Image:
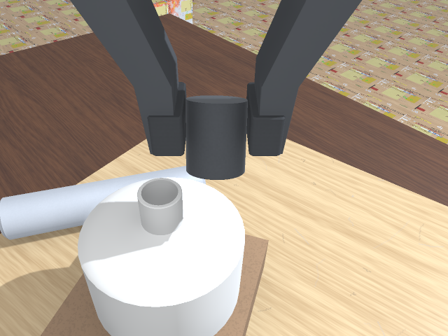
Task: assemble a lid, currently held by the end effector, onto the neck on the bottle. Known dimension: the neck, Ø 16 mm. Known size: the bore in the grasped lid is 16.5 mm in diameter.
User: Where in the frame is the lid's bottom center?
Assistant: (215, 170)

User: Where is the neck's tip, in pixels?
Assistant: (159, 192)

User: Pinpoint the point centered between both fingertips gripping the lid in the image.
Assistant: (216, 136)

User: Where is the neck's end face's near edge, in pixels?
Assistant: (158, 208)

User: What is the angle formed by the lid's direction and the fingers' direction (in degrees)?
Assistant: 23

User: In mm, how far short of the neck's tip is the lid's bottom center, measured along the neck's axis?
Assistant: 6.9 mm

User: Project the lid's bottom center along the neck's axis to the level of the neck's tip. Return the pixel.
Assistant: (215, 184)

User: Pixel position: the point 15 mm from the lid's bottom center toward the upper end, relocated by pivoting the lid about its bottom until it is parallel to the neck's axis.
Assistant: (216, 136)

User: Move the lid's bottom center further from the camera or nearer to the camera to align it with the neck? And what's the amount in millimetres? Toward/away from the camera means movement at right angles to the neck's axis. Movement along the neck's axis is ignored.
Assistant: 2.9 mm nearer

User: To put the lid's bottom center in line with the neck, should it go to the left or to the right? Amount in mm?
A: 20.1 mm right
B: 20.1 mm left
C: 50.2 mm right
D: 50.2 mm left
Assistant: B

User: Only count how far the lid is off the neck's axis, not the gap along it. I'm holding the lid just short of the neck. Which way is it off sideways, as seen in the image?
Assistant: Right.

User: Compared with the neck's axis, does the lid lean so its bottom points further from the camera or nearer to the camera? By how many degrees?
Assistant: 23° nearer
